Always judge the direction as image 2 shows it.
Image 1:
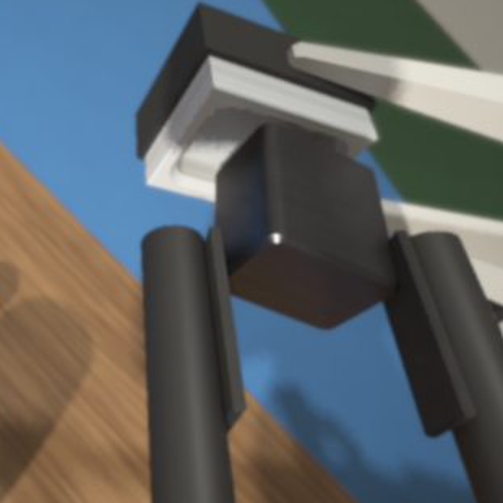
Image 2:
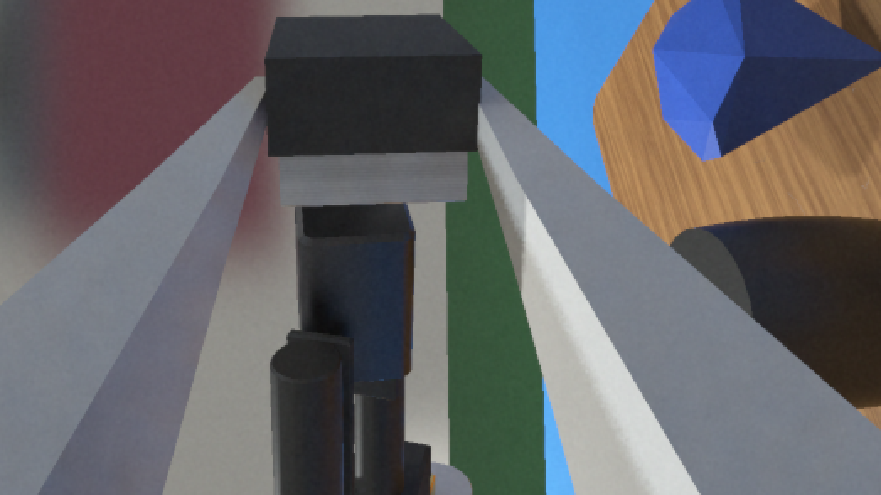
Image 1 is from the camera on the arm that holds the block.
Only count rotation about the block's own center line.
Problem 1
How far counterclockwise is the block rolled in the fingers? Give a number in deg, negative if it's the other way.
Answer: +22
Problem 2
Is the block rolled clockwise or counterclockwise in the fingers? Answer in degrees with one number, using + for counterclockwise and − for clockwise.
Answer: +22
